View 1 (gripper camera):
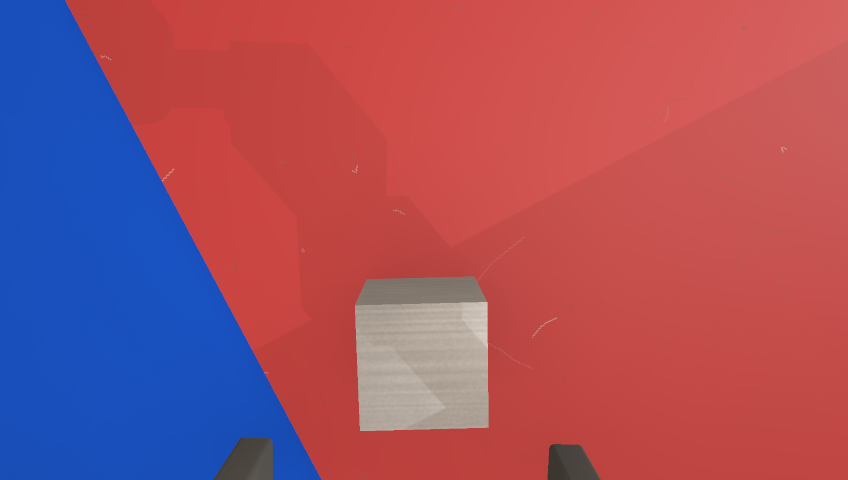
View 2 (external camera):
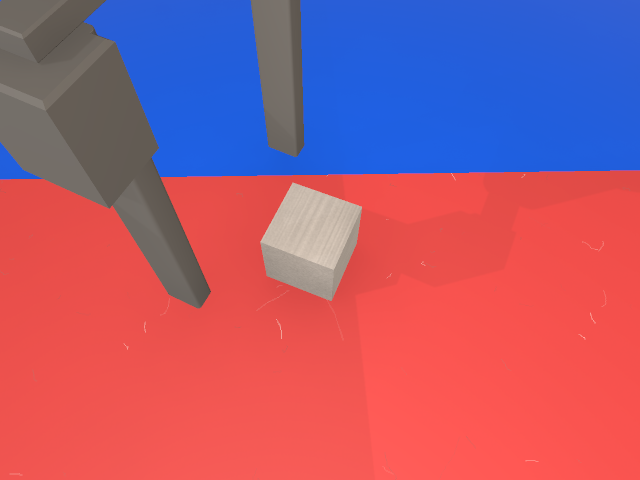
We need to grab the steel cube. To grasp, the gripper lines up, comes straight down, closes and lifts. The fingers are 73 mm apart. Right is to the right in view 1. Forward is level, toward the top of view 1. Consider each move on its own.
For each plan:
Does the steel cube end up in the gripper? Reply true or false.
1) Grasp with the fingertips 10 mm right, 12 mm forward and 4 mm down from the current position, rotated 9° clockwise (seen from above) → false
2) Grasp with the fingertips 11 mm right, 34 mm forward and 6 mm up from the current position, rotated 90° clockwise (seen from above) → true
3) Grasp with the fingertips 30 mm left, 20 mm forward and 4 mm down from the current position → false
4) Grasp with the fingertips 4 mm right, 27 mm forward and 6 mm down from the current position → true
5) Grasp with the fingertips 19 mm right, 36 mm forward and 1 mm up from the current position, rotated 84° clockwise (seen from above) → true
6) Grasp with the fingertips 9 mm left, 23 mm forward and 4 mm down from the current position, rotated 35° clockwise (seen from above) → false
